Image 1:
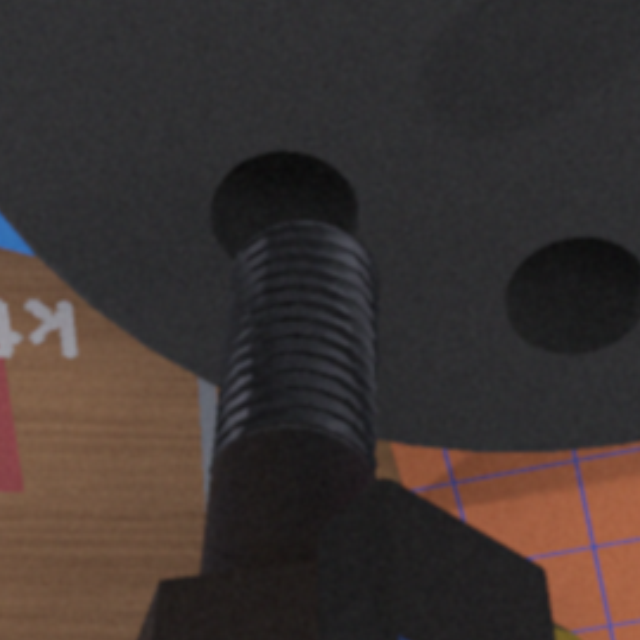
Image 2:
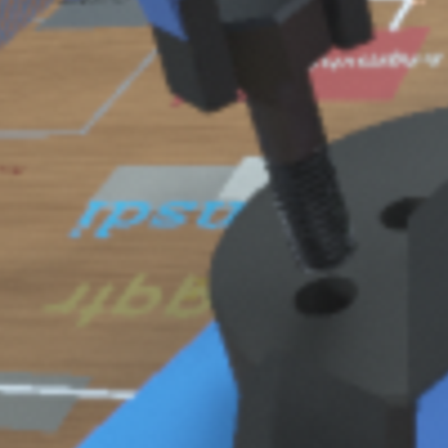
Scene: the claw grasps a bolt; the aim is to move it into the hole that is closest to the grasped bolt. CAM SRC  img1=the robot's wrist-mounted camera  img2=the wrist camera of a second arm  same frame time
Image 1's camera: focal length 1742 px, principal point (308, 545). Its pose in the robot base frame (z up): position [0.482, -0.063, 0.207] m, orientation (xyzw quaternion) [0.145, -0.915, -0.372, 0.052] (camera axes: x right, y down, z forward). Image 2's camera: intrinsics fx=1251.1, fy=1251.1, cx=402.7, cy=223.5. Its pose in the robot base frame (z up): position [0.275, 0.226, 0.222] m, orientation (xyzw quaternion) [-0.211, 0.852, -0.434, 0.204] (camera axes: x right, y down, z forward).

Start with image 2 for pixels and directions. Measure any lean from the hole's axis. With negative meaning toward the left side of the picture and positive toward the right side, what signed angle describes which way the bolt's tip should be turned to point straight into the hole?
-2°
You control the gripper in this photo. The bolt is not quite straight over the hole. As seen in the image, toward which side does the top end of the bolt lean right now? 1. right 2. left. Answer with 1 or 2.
2
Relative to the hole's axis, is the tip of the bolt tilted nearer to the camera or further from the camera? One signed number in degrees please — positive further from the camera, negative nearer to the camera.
+1
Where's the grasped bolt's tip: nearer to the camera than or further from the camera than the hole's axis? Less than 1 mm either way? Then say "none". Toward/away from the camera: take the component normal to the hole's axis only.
none
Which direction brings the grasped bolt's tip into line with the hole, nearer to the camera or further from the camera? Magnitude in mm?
0.5 mm further
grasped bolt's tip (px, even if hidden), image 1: (304, 276)
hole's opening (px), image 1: (285, 216)
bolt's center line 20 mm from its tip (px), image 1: (297, 401)
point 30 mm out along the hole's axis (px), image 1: (278, 386)
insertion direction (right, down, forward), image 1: [0.01, -0.70, 0.72]
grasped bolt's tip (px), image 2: (325, 254)
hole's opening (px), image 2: (325, 296)
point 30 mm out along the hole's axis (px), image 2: (300, 195)
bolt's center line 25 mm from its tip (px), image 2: (301, 169)
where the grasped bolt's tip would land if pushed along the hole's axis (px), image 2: (335, 294)
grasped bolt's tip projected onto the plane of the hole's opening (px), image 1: (306, 211)
